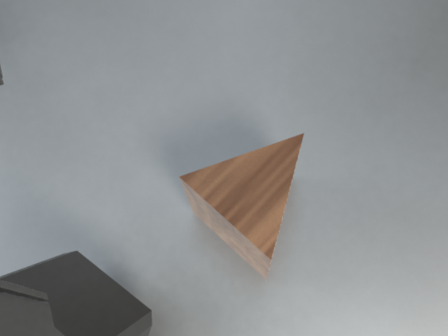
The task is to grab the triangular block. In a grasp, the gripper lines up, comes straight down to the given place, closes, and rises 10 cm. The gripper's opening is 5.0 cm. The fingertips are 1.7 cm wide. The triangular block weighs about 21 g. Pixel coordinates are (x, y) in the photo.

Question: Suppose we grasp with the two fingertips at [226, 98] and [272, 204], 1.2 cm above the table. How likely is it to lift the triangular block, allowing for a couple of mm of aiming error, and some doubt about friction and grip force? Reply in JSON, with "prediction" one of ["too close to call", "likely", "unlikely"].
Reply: {"prediction": "unlikely"}
